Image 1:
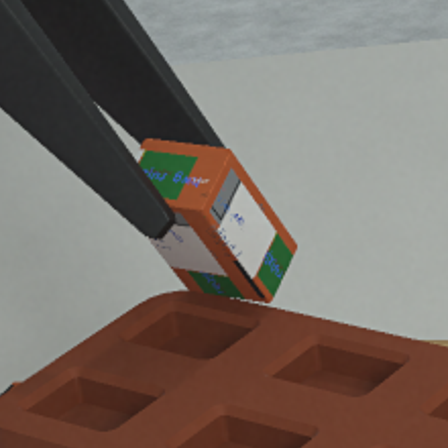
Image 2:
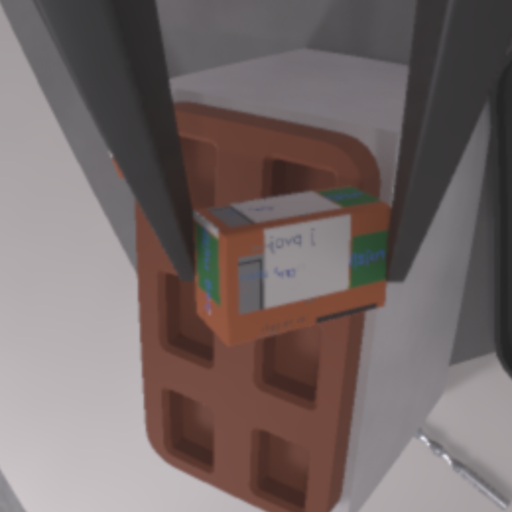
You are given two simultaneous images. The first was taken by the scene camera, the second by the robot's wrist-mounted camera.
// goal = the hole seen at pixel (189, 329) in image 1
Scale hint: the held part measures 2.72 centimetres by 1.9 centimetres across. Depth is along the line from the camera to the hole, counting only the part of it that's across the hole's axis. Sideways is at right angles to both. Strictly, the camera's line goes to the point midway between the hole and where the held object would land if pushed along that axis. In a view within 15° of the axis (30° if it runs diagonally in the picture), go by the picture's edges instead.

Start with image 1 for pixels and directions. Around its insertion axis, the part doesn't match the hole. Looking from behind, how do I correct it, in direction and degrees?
Clockwise by 4.2°

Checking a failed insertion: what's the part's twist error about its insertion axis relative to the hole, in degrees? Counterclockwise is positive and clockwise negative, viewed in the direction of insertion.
4.2°

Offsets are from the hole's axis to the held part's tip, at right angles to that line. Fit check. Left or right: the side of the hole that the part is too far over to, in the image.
Right

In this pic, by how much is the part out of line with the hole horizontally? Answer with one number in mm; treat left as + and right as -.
-16 mm

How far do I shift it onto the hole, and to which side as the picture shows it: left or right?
16 mm to the left

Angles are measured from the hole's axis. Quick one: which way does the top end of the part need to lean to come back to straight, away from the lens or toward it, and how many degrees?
Away from the lens, 24.6°

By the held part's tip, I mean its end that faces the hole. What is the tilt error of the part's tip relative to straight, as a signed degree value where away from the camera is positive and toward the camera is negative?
+24.6°

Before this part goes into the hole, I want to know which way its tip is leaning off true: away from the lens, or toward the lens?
Away from the lens

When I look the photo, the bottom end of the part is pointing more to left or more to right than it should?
right

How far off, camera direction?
18 mm too far from the camera.

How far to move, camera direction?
18 mm toward the camera.
